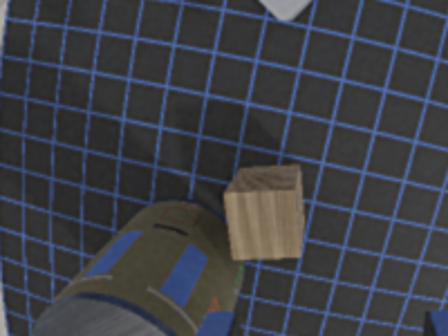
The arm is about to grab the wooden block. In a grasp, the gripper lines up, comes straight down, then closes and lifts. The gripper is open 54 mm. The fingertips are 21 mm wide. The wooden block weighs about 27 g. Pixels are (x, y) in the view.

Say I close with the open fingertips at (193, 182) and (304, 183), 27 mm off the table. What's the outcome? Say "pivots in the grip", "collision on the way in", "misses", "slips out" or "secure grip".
secure grip
